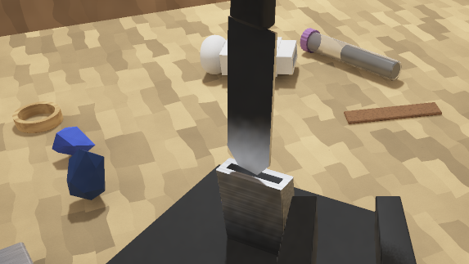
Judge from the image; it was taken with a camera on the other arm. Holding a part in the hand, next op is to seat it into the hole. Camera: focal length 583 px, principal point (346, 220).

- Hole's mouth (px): (254, 173)
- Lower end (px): (248, 170)
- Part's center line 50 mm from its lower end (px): (250, 69)
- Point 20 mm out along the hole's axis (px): (250, 137)
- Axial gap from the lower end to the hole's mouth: 1.9 mm
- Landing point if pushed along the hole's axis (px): (248, 173)
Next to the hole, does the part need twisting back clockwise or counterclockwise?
counterclockwise
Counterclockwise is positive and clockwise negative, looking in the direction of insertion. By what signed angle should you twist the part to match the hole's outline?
+10°
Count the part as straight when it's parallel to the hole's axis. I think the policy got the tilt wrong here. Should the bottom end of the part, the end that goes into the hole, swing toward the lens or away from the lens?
away
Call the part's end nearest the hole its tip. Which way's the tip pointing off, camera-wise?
Toward the camera.
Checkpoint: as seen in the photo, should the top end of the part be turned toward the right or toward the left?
left
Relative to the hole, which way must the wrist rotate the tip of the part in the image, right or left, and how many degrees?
Right, 7 degrees
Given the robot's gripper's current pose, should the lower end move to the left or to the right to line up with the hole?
Right
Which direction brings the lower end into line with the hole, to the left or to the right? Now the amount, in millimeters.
Right, 2.8 mm
